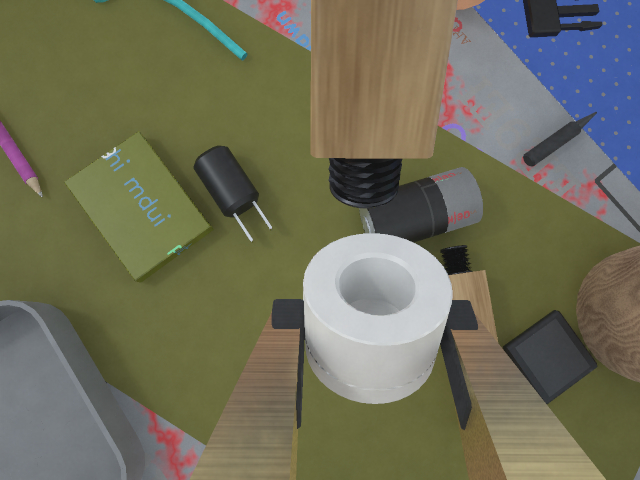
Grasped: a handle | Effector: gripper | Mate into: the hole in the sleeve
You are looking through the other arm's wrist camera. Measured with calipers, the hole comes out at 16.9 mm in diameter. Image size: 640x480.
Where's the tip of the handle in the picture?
[363, 188]
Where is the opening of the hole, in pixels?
[377, 282]
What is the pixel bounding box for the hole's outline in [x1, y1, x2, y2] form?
[339, 255, 416, 312]
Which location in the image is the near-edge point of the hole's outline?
[375, 312]
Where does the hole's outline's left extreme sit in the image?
[339, 278]
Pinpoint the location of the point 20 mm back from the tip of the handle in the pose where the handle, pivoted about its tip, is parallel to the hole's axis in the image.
[369, 106]
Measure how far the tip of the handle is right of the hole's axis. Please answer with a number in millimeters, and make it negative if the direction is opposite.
-5.0
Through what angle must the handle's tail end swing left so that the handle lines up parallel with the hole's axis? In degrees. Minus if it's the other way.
0.0
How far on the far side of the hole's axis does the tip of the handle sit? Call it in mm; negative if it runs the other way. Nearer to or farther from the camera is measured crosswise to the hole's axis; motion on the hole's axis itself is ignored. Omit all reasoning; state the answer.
15.9
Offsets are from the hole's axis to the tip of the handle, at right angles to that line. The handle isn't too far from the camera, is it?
Yes, it is.
